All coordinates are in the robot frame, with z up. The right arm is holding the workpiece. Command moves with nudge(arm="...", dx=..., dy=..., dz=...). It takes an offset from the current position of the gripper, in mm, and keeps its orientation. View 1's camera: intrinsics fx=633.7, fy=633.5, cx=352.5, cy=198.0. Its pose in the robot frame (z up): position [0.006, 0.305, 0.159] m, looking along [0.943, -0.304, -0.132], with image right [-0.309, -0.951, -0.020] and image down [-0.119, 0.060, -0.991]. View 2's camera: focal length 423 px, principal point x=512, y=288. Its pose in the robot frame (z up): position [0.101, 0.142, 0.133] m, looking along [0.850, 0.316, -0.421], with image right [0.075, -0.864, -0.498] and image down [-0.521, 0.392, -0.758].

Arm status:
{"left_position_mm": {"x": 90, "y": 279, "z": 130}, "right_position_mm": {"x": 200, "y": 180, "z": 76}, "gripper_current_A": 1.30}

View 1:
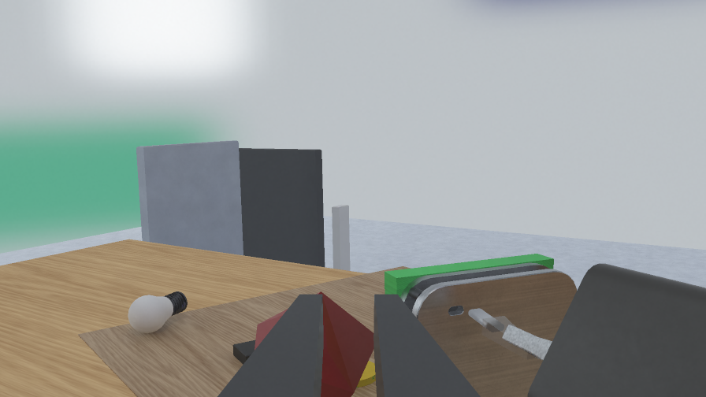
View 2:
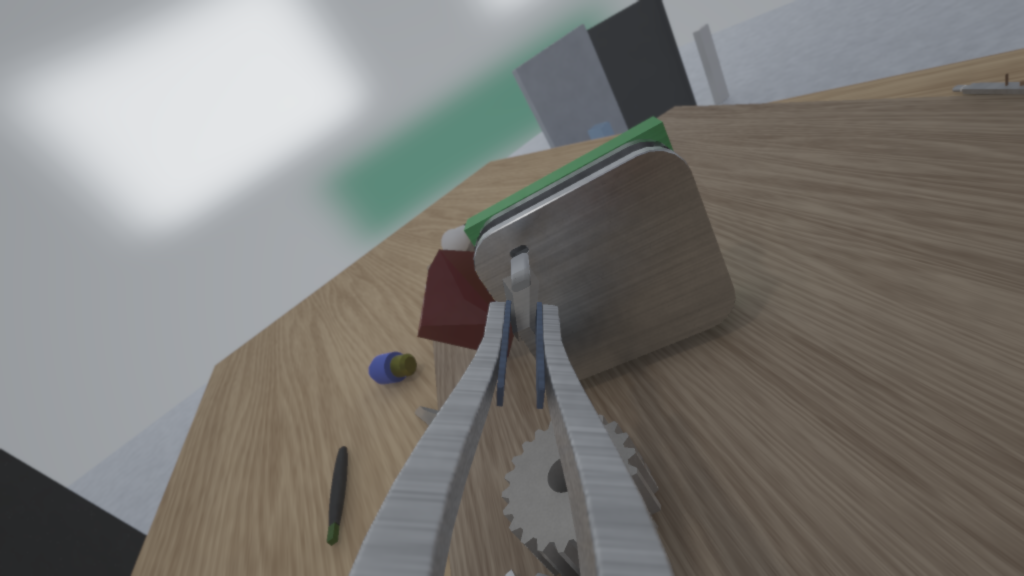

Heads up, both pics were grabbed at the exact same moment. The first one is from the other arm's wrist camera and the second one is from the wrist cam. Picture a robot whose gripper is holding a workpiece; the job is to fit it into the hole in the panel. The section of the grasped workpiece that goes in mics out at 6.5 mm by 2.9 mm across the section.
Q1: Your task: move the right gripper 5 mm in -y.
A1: nudge(arm="right", dx=0, dy=-5, dz=0)

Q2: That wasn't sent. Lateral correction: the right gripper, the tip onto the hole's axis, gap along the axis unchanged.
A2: nudge(arm="right", dx=0, dy=2, dz=-3)

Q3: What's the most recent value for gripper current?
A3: 1.30 A
